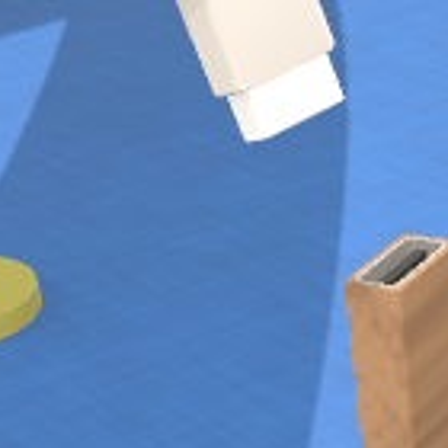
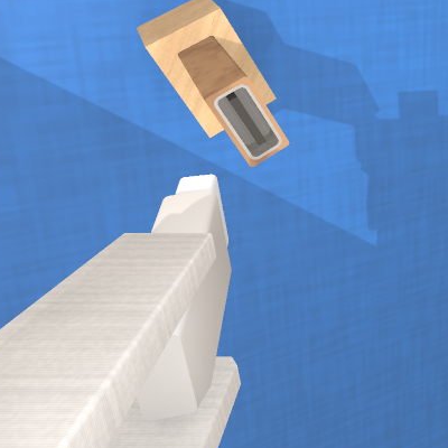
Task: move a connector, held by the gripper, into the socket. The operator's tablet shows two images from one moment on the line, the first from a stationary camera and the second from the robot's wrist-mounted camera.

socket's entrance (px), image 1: (401, 261)
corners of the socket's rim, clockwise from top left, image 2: (215, 101), (243, 85), (280, 142), (254, 158)
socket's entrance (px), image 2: (249, 122)
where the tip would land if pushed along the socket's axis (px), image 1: (311, 252)
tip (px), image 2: (205, 211)
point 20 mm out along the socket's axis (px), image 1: (391, 155)

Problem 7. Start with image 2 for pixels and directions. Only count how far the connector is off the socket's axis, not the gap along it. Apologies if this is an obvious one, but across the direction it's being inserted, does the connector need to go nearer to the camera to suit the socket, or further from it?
nearer

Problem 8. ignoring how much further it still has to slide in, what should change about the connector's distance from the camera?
make it closer

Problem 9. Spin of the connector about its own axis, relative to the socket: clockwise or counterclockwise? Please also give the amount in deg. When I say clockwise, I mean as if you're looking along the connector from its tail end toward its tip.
21° clockwise

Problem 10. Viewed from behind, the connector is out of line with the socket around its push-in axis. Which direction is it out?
Clockwise

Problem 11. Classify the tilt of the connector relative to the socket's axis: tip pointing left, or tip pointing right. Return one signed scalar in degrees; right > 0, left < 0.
+19

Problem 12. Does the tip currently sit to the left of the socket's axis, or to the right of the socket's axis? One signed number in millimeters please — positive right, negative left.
-17.7
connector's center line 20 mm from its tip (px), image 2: (189, 272)
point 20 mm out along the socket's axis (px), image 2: (269, 151)
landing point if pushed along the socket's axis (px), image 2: (187, 167)
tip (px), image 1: (295, 120)

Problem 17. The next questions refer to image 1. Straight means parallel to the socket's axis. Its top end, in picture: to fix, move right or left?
right

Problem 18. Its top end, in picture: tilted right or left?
left
